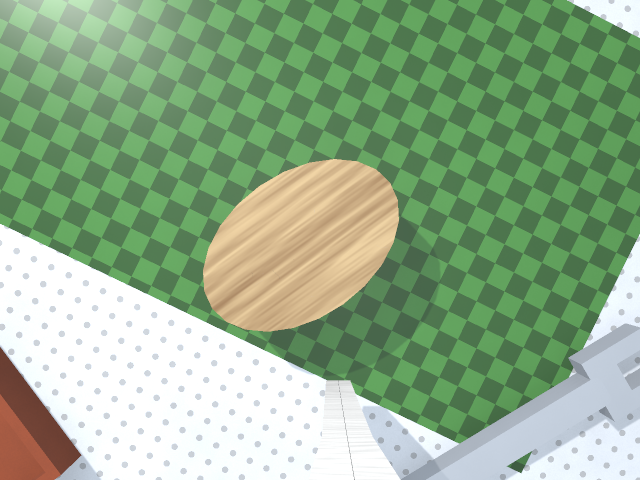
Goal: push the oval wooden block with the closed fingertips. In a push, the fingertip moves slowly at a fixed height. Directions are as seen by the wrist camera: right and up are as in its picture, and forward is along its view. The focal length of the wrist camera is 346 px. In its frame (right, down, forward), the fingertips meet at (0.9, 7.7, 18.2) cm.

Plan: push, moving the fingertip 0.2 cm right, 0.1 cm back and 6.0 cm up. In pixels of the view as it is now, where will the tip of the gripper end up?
(342, 272)

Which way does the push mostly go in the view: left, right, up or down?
up

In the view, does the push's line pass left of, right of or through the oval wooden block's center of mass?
Right of it

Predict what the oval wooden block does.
It slides, and turns counterclockwise by about 15° (seen from above).

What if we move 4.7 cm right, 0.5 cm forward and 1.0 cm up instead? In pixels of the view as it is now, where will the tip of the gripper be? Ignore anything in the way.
(424, 363)

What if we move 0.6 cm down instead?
(337, 398)

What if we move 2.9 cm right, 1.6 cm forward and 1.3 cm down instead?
(387, 397)
